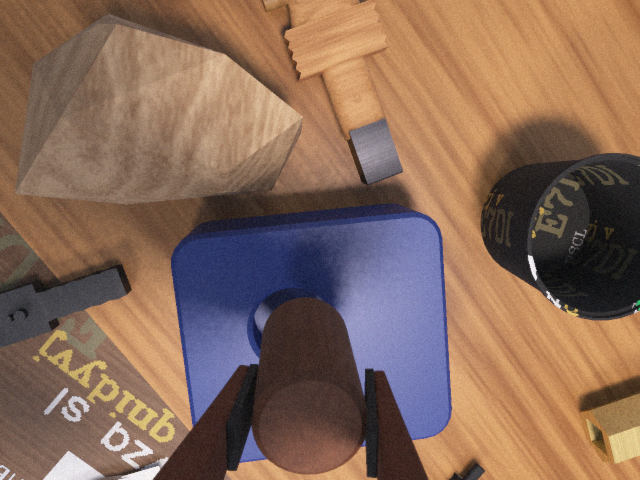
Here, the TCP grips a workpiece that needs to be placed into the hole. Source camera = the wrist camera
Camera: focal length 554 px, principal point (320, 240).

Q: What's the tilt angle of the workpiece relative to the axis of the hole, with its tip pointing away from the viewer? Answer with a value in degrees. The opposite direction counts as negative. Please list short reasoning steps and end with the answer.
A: If it were straight, the workpiece would be seen about 19° from end-on
It's seen about 23° from end-on
Its rear end leans 23 - 19 = 4° away from the viewer, so its tip points toward the viewer
So: -4
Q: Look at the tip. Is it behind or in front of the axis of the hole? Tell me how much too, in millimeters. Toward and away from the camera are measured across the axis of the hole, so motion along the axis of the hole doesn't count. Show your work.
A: Tip at (305, 335), hole at (292, 328)
Gap along the axis ≈ 17.2 mm
Pushed straight in, it lands at (302, 321)
Its miss has a component of 5.6 px toward the viewer
Scale that way ≈ 2.56 px/mm
Offset = 5.6 / 2.56 = 2.2 mm
So: in front, 2.2 mm
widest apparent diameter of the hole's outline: 81 px
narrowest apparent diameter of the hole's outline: 77 px
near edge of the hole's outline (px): (286, 289)
